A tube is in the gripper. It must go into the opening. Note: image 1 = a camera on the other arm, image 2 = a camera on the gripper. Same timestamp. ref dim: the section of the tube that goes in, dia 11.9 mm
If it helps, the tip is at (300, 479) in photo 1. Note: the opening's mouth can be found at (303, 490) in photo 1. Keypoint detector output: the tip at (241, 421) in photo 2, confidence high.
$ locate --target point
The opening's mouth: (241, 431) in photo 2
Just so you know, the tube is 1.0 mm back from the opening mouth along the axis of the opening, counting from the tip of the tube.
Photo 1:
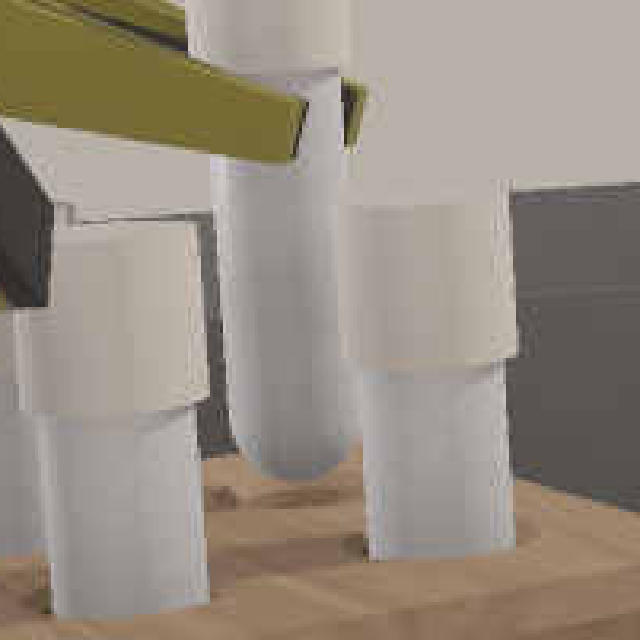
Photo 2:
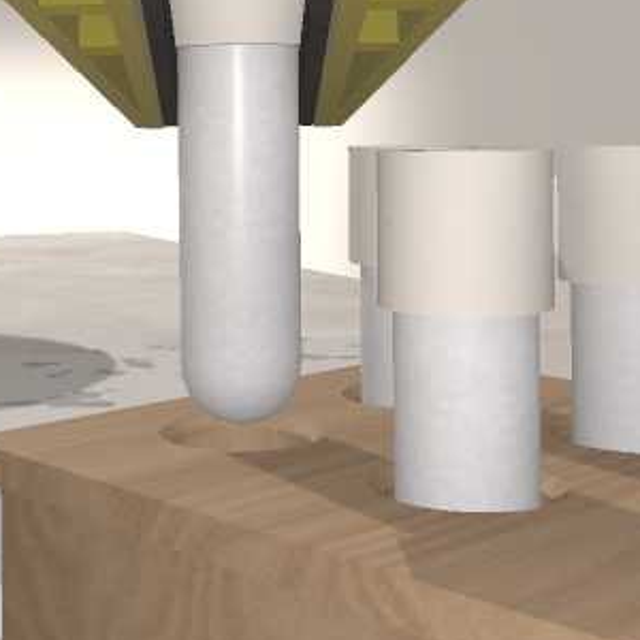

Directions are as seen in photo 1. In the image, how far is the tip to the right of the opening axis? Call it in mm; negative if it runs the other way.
-0.2
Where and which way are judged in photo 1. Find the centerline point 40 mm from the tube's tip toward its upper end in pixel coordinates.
(269, 32)
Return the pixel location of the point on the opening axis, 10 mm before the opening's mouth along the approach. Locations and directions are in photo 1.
(295, 380)
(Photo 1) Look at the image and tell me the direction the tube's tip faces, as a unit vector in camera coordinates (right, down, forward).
[0.06, 0.99, 0.14]
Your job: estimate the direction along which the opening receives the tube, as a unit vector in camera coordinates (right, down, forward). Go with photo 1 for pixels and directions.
[0.05, 0.99, 0.14]
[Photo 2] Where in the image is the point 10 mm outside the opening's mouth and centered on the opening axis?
(240, 330)
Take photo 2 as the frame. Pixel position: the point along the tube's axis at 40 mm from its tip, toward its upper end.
(237, 16)
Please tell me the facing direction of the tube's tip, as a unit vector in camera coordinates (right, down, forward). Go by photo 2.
[0.01, 1.00, 0.01]
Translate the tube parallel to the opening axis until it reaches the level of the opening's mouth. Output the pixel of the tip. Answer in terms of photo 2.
(241, 431)
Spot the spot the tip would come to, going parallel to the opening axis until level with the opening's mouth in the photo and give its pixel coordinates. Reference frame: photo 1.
(301, 490)
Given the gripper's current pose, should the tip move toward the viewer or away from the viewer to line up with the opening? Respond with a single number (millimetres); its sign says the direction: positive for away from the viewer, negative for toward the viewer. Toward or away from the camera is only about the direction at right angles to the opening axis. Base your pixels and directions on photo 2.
0.2
